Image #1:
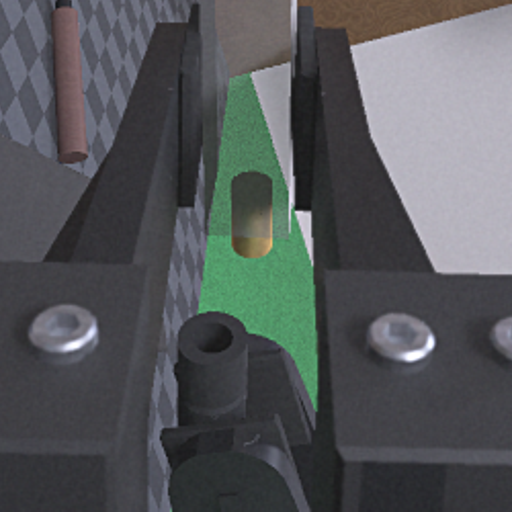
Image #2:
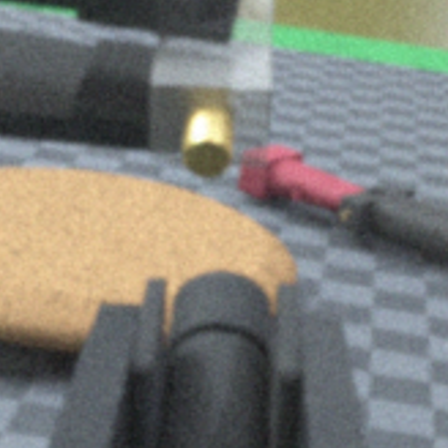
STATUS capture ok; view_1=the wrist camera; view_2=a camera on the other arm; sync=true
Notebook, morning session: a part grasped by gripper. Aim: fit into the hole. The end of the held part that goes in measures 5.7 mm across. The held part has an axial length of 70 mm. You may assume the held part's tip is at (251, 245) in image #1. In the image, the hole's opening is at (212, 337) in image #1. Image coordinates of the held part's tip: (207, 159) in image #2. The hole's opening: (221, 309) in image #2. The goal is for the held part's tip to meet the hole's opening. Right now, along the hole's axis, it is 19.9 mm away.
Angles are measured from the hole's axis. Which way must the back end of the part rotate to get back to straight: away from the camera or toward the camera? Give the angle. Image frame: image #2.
Toward the camera, 2°
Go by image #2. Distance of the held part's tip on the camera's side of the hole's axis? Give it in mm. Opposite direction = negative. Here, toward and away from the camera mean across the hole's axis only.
+5
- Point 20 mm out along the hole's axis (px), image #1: (214, 228)
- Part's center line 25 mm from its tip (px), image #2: (215, 57)
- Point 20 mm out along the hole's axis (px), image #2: (228, 199)
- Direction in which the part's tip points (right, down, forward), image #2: [0.00, 0.51, -0.86]
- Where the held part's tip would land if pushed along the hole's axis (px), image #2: (198, 266)
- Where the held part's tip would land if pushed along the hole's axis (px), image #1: (248, 354)
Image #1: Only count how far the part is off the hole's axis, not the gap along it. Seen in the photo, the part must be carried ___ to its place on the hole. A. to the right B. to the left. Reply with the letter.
B
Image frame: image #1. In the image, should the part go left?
Yes
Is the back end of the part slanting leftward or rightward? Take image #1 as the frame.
It slants leftward.
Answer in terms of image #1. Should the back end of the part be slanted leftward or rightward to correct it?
It should be slanted rightward.
